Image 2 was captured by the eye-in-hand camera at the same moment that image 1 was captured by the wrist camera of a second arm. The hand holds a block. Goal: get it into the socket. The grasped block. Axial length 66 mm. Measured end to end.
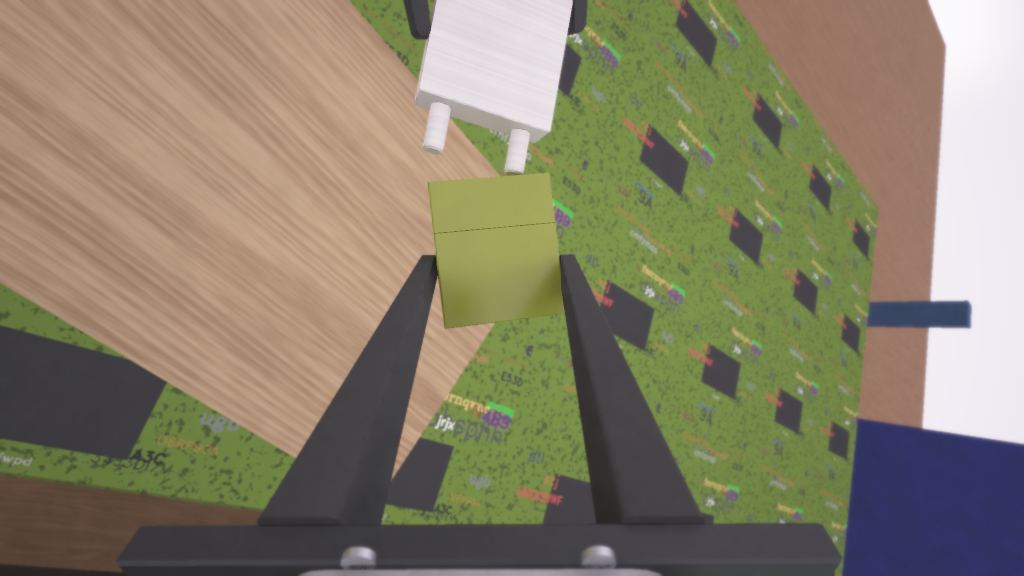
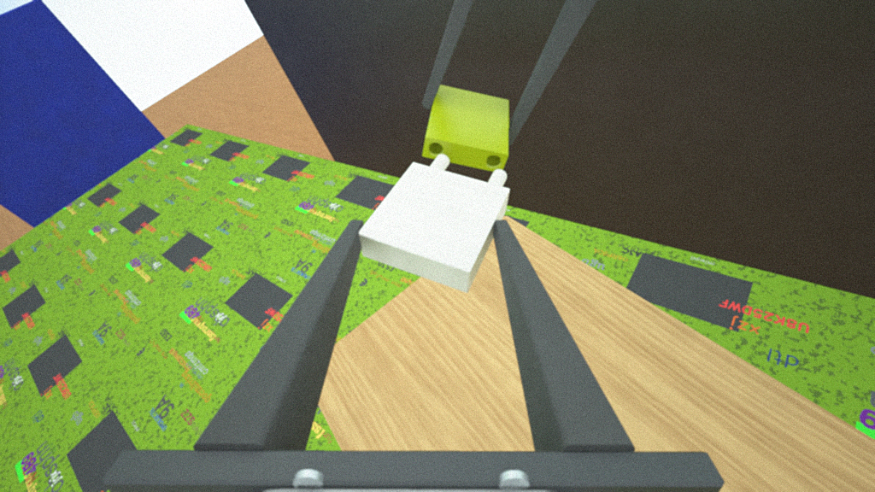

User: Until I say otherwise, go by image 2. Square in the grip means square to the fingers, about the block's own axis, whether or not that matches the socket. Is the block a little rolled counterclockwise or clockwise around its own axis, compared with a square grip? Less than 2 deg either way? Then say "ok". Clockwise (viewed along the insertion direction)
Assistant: ok
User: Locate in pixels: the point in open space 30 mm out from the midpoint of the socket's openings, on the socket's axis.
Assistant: (459, 198)
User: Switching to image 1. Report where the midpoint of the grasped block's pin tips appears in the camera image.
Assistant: (474, 163)
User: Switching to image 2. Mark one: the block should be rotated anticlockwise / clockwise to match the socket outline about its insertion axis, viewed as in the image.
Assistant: clockwise
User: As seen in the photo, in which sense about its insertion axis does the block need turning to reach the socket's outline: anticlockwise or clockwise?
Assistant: clockwise
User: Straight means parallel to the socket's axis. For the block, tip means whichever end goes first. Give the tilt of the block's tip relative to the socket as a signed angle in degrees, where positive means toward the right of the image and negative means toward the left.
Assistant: +17°
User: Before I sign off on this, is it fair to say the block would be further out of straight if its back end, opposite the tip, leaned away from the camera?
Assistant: No
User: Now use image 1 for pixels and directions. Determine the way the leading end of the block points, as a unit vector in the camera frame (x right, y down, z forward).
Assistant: [-0.17, 0.98, -0.07]
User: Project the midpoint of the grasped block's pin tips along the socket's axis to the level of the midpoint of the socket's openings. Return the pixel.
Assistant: (476, 183)
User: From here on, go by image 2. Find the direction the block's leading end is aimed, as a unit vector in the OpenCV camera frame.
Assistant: [0.40, -0.69, 0.61]
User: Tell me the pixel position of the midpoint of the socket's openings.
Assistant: (464, 155)
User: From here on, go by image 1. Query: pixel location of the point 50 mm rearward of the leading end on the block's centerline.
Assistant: (499, 26)
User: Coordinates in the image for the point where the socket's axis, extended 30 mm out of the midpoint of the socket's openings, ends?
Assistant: (477, 96)
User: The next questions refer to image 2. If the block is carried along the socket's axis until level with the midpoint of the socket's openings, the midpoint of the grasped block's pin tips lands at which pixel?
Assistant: (472, 157)
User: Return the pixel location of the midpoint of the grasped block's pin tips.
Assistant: (471, 166)
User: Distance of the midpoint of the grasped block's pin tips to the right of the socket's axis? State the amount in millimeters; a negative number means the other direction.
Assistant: 3.9
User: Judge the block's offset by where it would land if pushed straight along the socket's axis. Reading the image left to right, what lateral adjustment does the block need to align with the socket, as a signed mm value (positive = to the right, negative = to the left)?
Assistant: -3.9 mm
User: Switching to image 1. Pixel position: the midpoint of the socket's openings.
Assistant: (487, 182)
